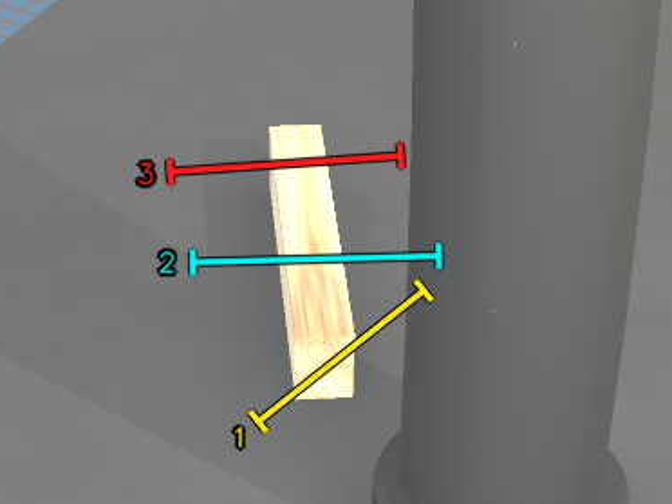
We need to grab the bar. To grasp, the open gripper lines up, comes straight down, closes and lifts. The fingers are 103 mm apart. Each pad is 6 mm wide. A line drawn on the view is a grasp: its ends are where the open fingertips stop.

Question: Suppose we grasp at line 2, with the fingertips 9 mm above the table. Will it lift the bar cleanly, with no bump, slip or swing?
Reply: Yes
